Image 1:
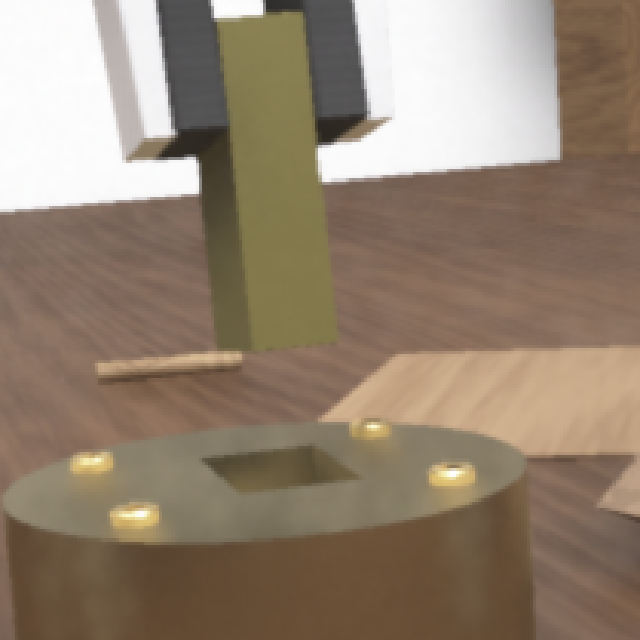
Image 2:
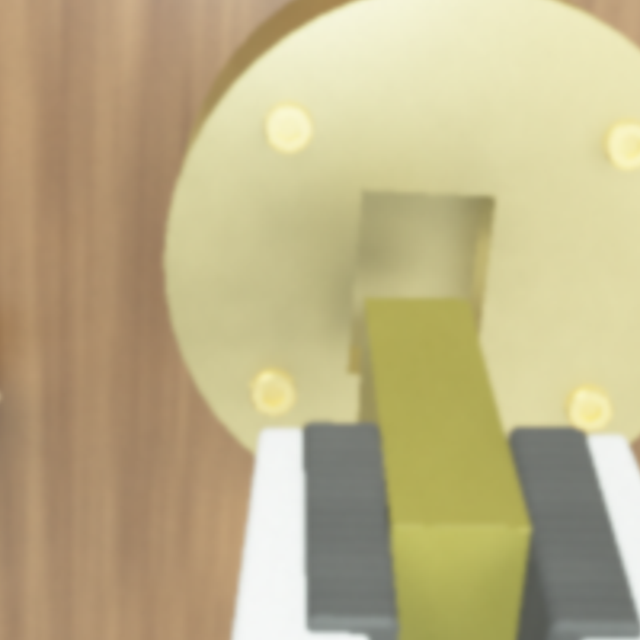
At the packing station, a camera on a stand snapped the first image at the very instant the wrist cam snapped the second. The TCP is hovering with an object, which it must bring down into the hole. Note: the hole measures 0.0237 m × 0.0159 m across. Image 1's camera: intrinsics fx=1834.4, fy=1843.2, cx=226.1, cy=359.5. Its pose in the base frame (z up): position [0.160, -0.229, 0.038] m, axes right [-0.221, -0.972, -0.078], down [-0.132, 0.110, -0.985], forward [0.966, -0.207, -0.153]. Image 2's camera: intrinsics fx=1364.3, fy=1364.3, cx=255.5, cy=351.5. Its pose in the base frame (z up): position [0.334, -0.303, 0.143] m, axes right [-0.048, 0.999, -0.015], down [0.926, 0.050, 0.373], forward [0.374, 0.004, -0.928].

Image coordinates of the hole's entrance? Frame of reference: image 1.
[278, 468]
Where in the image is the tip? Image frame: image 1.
[276, 346]
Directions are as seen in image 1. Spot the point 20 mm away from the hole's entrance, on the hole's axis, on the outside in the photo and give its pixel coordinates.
[267, 315]
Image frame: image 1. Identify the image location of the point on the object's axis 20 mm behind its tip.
[259, 195]
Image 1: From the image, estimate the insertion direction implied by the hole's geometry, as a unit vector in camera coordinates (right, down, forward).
[0.08, 0.99, 0.15]
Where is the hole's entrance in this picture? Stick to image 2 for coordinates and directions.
[419, 287]
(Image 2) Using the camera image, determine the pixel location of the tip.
[410, 373]
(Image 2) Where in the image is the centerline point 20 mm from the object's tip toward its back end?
[427, 473]
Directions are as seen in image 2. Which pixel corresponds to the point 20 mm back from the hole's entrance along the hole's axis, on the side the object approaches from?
[437, 349]
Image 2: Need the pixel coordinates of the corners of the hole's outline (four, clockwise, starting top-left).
[361, 189], [496, 196], [475, 381], [347, 374]
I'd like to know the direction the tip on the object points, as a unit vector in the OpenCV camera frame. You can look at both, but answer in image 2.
[0.01, -0.48, 0.88]
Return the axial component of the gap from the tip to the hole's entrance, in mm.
15.1
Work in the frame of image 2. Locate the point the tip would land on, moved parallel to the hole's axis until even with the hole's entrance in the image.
[399, 325]
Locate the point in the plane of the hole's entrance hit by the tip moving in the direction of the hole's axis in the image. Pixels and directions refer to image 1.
[284, 459]
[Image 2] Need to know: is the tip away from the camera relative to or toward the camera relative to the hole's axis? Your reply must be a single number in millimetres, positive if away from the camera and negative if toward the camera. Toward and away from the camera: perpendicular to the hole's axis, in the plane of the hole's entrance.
4.1
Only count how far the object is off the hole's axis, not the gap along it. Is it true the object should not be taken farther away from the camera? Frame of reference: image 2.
Yes
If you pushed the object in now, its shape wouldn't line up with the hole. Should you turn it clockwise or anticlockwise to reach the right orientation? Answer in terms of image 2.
Turn it clockwise.
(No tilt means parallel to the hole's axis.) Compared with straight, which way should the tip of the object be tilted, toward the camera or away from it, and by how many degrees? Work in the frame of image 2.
Away from the camera, 7°
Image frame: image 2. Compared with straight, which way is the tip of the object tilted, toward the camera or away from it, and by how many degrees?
Toward the camera, 7°
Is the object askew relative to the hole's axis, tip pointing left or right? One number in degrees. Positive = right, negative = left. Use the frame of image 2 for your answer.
2
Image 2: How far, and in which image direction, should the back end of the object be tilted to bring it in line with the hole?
2° to the right
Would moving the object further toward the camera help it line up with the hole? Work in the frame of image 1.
Yes
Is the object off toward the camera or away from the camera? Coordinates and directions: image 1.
away from the camera
